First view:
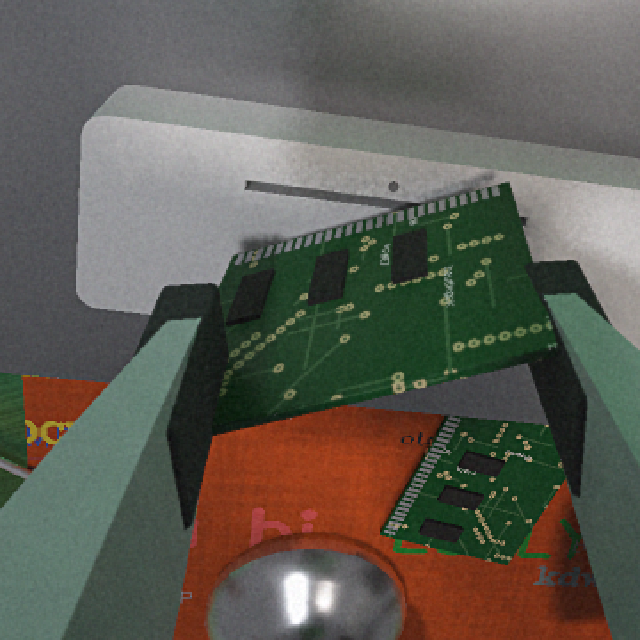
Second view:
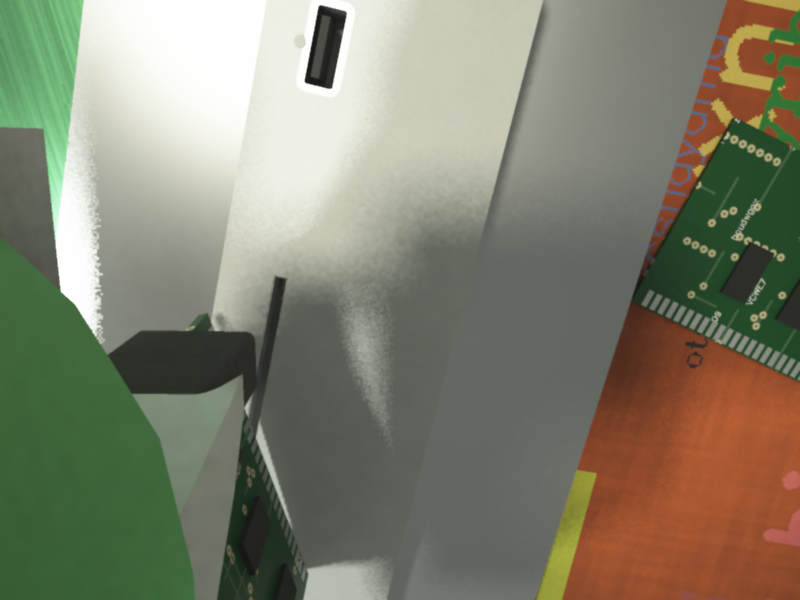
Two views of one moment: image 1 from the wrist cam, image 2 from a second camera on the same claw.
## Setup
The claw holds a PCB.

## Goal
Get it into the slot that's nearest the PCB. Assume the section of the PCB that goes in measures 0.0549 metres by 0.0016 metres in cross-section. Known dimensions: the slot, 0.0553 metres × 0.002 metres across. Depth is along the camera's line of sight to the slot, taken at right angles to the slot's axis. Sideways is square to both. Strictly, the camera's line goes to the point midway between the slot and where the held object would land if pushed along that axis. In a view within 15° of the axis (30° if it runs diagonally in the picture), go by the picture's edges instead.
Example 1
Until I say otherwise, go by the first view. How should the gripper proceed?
Tilt the PCB's tail end 5 degrees right, pivoting on its leading end. Turn it 28 degrees clockwise, as seen from its tail end. Move the PCB 4.3 mm right and 1.3 mm to the near side. Then slide it straight in.
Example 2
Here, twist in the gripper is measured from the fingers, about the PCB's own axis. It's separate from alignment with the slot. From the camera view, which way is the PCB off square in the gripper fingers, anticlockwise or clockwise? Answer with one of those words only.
anticlockwise
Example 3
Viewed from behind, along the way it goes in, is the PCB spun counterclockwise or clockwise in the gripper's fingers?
counterclockwise
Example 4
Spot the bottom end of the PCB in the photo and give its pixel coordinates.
(368, 222)
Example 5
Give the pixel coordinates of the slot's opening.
(389, 204)
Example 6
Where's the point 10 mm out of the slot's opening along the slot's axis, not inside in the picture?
(392, 234)
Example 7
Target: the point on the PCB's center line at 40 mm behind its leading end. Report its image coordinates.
(349, 386)
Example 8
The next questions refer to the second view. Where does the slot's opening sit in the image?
(252, 422)
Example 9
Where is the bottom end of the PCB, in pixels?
(257, 452)
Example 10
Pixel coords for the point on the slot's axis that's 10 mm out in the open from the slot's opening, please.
(240, 447)
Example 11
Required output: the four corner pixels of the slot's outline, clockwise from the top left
(274, 278), (286, 281), (233, 552), (222, 550)
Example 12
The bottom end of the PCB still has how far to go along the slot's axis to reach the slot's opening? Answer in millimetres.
3.6 mm
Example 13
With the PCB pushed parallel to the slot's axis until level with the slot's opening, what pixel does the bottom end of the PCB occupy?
(261, 443)
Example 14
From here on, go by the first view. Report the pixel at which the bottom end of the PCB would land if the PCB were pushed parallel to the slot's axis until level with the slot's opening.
(368, 212)
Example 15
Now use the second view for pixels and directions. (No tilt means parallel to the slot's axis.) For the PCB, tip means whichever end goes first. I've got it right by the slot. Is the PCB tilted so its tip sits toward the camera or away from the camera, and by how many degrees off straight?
Tip toward the camera, 5°
